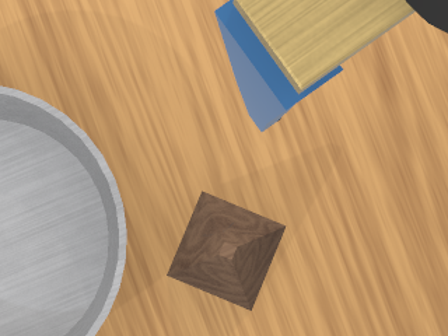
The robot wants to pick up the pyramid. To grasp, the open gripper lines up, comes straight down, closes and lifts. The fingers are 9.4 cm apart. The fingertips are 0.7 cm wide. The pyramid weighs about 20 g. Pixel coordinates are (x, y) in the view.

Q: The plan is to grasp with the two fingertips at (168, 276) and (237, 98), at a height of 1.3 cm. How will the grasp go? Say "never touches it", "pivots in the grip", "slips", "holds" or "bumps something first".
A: never touches it
